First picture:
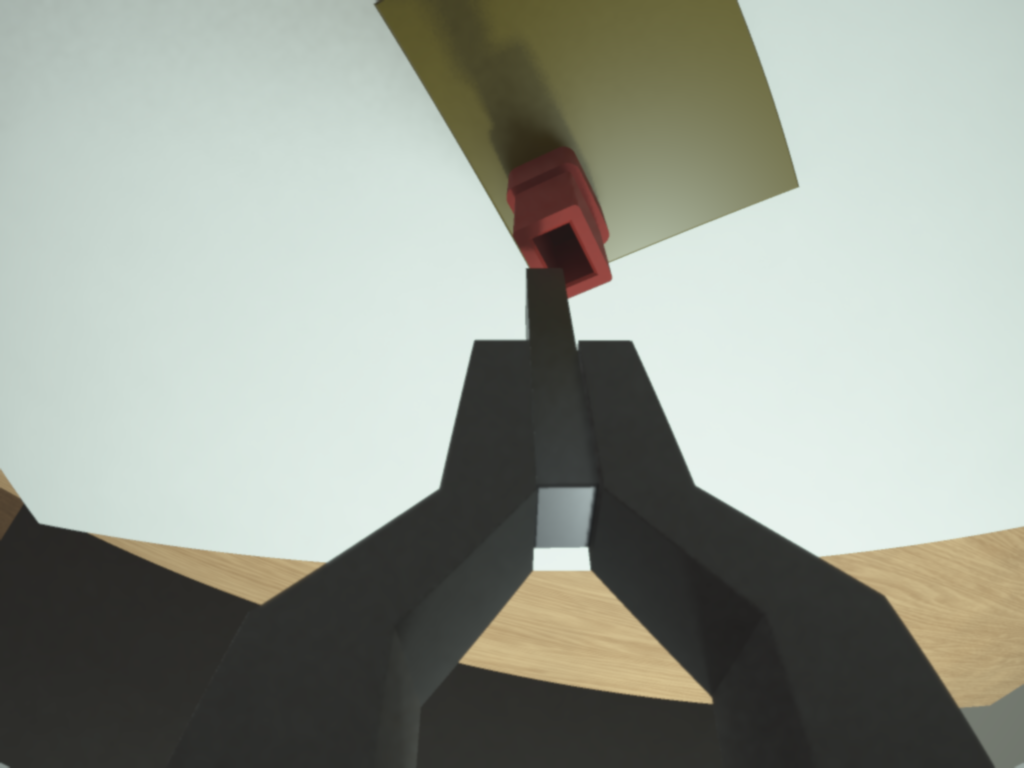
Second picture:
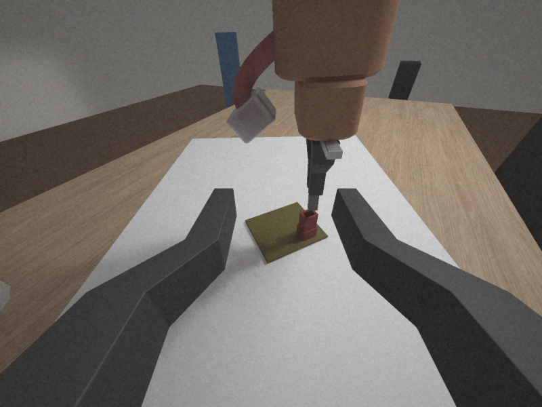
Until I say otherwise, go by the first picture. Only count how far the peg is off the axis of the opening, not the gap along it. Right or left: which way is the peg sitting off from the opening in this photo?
left

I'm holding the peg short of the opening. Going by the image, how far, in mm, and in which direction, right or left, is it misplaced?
4 mm, left

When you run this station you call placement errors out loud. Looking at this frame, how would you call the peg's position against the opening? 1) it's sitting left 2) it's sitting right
1

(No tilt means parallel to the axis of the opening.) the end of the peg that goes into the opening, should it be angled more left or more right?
right

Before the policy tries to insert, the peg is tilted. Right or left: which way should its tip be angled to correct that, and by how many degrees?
Right, 1.7 degrees

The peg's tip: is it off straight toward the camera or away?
Away, by 1.8°.

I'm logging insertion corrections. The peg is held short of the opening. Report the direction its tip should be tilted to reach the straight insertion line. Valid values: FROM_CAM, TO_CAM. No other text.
TO_CAM

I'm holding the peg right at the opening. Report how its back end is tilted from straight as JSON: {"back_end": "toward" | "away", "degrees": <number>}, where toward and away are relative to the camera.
{"back_end": "toward", "degrees": 1.8}

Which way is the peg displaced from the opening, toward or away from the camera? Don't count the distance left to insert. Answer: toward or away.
away

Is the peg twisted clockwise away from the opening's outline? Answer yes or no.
Yes
